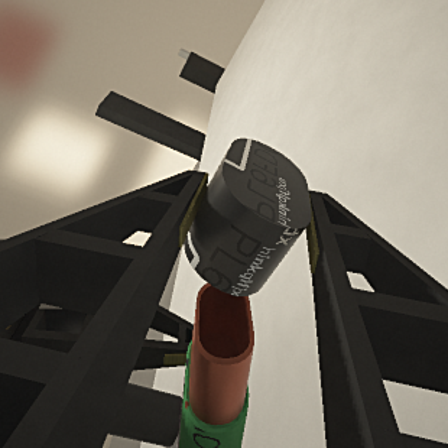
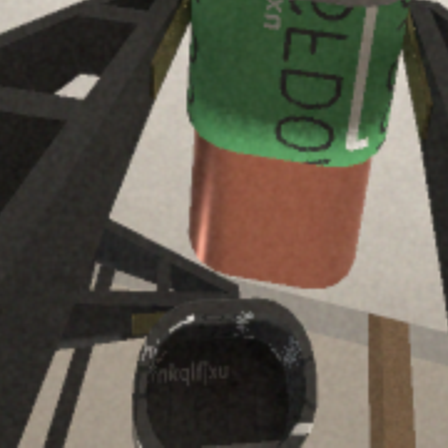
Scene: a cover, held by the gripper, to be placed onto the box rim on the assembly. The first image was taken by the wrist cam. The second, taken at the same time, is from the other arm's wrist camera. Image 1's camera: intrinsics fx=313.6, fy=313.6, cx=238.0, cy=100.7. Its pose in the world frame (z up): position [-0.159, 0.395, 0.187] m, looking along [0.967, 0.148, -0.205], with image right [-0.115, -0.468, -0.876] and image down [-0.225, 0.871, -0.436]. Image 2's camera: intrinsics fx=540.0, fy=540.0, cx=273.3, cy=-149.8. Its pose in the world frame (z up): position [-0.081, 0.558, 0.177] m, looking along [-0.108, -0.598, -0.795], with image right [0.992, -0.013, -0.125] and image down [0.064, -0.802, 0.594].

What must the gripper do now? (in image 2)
Swing the cover's back end 5.6° to the right and 20.1° toward the viewer, pivoting on its leading end. Twist it 12.7° anticlockwise, as seen from its back end. Shift the cover 4.6 mm to the right and 1.9 mm away from the viewer. Then guide it straight on.

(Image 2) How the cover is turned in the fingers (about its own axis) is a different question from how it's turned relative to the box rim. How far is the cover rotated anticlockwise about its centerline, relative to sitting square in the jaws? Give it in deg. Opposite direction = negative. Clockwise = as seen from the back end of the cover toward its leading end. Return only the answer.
-0.4
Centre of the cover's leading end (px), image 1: (229, 236)
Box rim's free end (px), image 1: (224, 316)
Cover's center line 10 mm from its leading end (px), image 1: (248, 206)
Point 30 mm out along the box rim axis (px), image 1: (236, 226)
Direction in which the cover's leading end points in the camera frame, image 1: [-0.45, 0.83, 0.31]
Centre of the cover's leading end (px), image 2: (227, 378)
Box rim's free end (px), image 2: (272, 228)
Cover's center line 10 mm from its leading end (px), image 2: (221, 391)
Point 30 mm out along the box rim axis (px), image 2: (256, 367)
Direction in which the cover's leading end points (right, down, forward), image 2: [0.16, -0.80, -0.58]
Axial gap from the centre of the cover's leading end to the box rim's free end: 30.5 mm
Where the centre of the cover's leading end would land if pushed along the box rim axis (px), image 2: (241, 235)
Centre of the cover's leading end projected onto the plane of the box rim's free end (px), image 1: (217, 332)
